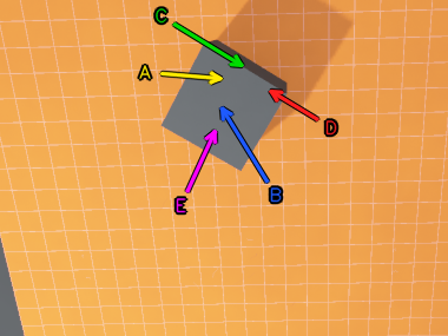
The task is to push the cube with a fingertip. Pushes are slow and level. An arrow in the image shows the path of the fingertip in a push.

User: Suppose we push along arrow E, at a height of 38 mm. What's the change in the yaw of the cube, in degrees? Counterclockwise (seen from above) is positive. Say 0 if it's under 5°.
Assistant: 0
